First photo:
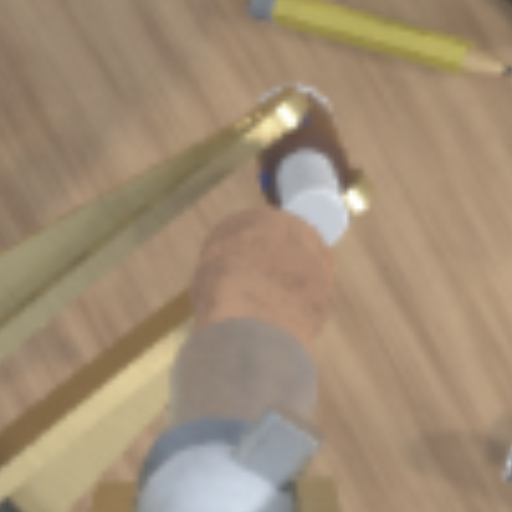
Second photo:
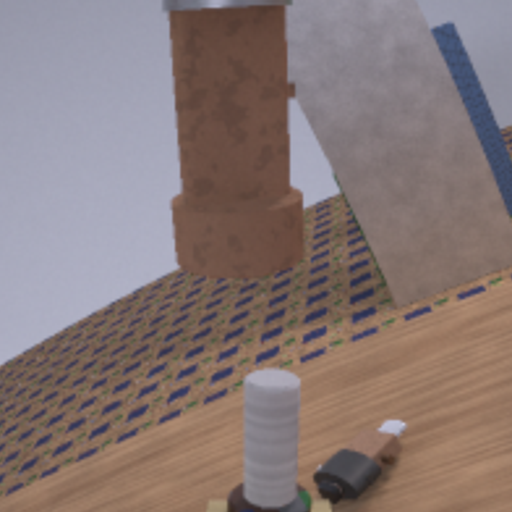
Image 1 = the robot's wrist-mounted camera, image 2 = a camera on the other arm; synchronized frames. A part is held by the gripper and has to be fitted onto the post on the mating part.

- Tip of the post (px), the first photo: (316, 219)
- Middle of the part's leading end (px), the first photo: (266, 270)
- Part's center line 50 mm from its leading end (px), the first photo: (237, 414)
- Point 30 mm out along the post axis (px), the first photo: (331, 279)
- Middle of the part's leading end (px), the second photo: (240, 257)
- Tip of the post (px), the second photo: (272, 378)
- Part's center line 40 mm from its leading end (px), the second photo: (227, 18)
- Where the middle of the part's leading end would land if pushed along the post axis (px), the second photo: (240, 393)
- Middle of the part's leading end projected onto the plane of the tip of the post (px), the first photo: (259, 221)
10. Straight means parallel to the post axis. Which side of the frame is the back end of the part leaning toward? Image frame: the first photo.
Left
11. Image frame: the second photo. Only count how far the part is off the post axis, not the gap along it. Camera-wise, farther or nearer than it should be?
Nearer
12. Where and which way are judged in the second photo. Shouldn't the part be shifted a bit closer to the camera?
No
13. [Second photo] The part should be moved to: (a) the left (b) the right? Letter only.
b
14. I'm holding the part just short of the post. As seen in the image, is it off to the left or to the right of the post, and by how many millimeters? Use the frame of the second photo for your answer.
To the left, 5.9 mm
